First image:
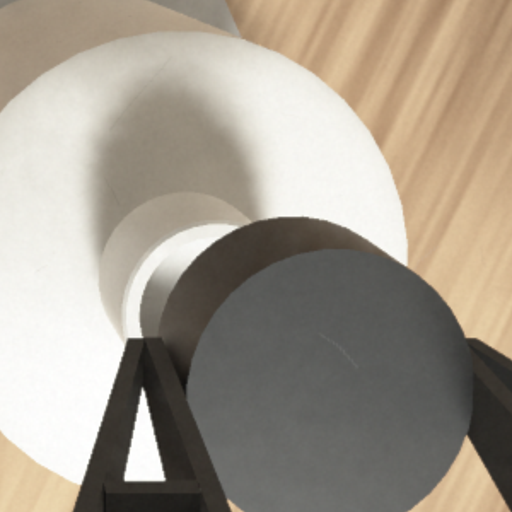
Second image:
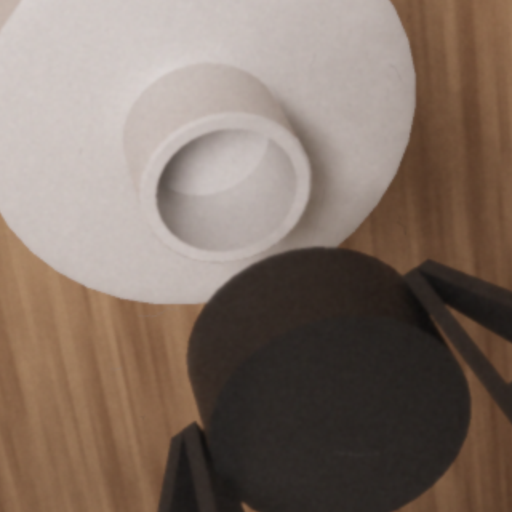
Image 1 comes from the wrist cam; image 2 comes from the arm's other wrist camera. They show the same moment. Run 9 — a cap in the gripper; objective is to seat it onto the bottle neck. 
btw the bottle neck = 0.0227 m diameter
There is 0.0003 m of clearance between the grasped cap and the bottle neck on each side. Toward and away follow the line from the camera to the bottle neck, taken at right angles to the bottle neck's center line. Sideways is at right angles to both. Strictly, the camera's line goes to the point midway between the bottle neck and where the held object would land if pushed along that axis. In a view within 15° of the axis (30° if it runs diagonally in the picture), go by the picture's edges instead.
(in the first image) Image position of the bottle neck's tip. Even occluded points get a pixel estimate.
[215, 313]
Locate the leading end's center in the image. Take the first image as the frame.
[287, 348]
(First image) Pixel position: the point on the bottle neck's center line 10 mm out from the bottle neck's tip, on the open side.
[239, 340]
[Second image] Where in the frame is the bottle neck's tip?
[226, 191]
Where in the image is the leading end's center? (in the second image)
[306, 348]
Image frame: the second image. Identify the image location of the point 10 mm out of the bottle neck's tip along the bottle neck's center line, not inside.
[244, 233]
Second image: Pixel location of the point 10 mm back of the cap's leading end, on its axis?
[332, 408]
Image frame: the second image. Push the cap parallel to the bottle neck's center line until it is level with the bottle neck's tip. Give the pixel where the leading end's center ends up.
[248, 216]
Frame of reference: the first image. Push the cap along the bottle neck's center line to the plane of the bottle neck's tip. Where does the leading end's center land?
[214, 272]
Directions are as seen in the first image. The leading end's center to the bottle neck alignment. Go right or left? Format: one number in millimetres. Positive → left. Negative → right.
-0.2
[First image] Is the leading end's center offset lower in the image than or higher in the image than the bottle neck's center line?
higher
